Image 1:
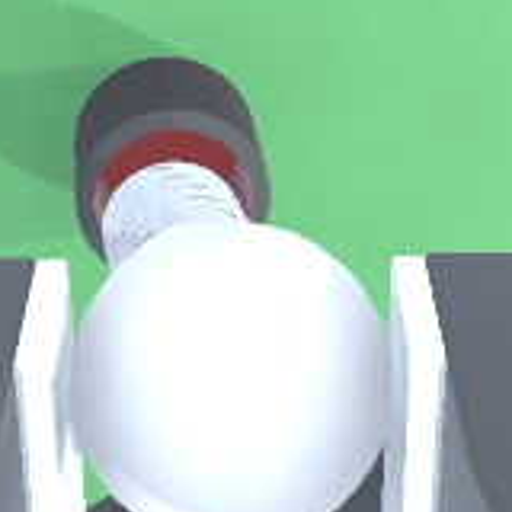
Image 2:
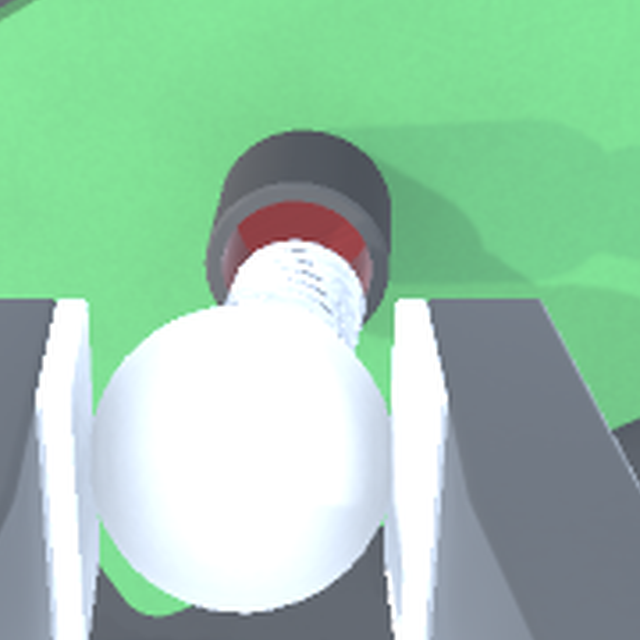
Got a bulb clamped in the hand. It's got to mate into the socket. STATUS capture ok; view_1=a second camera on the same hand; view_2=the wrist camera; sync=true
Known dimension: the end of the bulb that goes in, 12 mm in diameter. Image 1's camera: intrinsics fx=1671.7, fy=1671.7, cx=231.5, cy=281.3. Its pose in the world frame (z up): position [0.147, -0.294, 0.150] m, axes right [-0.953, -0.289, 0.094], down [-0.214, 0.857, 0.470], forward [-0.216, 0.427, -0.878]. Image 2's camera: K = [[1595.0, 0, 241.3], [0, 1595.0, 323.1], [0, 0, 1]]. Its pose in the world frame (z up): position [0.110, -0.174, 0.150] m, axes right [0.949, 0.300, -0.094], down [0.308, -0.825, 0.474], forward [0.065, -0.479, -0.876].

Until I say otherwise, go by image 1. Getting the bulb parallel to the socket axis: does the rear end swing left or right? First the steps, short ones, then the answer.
Leading end at (170, 224)
30 mm back along its center line: (243, 414)
If it were straight, that would be at (197, 419)
The difference has a component of 46.7 px right
At about 14.83 px/mm, that's 46.7 / 14.83 = 3.1 mm
Its rear end leans asin(3.1 / 30) = 6° that way, so its leading end points left
Answer: left
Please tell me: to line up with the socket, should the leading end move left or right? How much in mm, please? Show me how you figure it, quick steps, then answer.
Leading end at (170, 224), socket at (173, 202)
Gap along the axis ≈ 4.9 mm
Pushed straight in, it lands at (166, 198)
Its miss has a component of 6.7 px left
Scale that way ≈ 11.67 px/mm
Offset = 6.7 / 11.67 = 0.6 mm
Answer: right, 0.6 mm
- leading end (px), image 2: (300, 298)
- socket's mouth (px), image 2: (296, 269)
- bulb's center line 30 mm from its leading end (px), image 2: (230, 488)
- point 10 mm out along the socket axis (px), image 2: (289, 321)
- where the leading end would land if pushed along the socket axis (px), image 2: (303, 273)
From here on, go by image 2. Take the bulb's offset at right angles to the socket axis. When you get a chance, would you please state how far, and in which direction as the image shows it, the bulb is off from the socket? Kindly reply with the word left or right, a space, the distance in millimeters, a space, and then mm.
right 0.7 mm
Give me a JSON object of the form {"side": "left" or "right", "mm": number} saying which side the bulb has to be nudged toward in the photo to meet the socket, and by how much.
{"side": "left", "mm": 0.7}
